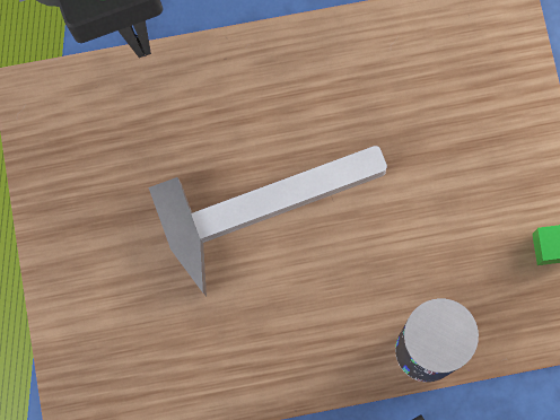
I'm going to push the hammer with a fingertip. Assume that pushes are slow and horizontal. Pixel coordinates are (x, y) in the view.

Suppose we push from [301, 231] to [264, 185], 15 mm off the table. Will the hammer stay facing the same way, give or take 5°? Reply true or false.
false
